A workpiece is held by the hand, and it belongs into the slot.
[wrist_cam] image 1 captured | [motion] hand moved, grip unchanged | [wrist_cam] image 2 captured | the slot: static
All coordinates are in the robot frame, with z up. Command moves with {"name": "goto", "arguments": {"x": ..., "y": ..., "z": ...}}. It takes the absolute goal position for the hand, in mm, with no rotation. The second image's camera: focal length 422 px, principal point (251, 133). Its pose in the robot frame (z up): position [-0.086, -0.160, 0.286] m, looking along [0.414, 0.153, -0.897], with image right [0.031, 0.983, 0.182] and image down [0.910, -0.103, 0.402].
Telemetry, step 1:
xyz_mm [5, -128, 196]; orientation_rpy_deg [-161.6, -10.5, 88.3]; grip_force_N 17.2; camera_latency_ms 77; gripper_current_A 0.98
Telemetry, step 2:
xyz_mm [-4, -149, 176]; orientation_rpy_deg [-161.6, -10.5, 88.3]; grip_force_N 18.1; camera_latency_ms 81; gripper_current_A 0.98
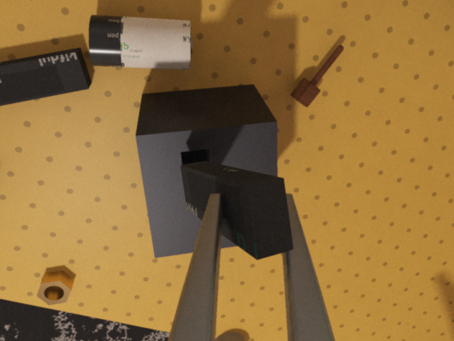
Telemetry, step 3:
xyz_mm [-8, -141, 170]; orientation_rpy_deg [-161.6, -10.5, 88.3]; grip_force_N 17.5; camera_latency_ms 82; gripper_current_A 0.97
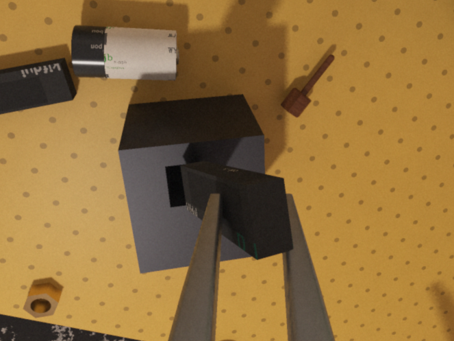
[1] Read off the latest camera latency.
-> 82 ms
